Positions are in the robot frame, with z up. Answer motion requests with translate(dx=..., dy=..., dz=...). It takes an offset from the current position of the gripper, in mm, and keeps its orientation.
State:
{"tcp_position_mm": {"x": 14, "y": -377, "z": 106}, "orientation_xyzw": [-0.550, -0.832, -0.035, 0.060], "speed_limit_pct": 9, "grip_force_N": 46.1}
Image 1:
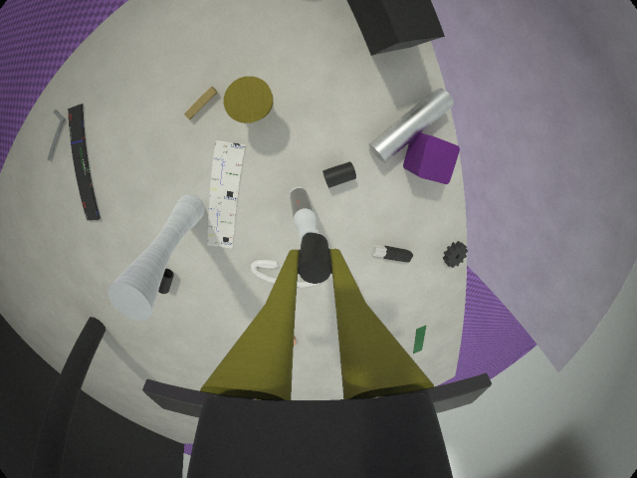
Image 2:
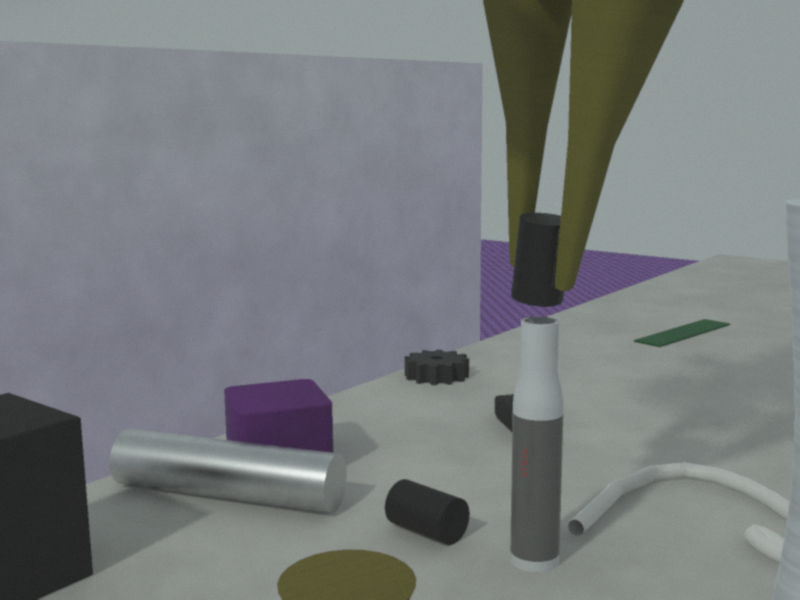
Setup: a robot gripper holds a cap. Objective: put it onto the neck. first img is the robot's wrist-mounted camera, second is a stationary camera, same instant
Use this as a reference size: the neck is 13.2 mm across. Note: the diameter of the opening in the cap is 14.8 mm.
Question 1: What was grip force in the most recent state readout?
46.1 N
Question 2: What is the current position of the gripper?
{"x": 14, "y": -377, "z": 106}
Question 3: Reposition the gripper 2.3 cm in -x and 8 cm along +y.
translate(dx=-23, dy=80, dz=0)
